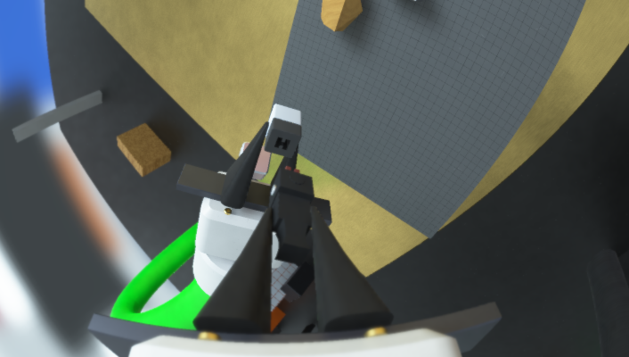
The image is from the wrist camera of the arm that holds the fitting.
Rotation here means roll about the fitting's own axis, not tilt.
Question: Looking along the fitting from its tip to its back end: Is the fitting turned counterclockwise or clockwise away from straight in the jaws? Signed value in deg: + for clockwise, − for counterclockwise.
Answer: -23
